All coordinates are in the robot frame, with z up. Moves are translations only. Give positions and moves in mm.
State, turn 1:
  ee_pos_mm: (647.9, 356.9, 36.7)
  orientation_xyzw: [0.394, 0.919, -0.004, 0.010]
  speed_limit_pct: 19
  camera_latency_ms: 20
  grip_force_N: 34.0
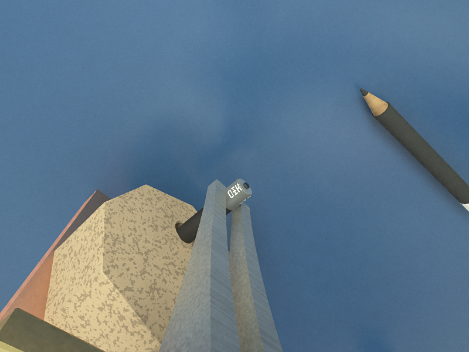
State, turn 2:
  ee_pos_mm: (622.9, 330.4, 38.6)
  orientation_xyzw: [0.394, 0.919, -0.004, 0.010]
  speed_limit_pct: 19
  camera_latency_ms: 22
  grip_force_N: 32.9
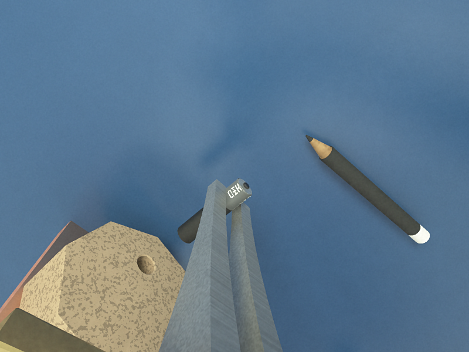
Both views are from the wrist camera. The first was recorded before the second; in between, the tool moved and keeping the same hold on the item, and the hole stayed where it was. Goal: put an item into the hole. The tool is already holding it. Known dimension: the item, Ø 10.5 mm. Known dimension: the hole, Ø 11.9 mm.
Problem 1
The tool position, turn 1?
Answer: (647.9, 356.9, 36.7)
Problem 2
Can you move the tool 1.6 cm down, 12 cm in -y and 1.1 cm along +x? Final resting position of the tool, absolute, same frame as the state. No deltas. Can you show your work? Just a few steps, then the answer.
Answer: Now at (622.9, 330.4, 38.6)
Move by (11.0, -120.0, -16.0)
x: 622.9 + 11.0 = 633.9
y: 330.4 - 120.0 = 210.4
z: 38.6 - 16.0 = 22.6
=> (633.9, 210.4, 22.6)
